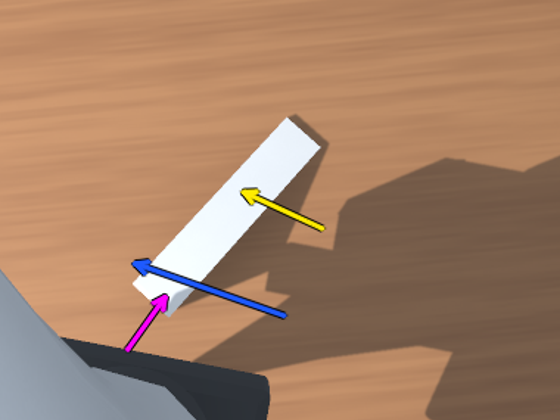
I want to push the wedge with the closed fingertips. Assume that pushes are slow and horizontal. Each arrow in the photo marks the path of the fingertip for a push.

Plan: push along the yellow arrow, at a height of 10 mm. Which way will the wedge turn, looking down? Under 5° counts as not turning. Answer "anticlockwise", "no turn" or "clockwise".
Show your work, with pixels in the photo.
The push goes from [322, 228] to [243, 192].
In the photo, it goes mostly left.
The center of mass is at [210, 235].
The push's line passes above the center of mass.
Pushing left, above the center of mass, turns it counterclockwise.
Answer: anticlockwise
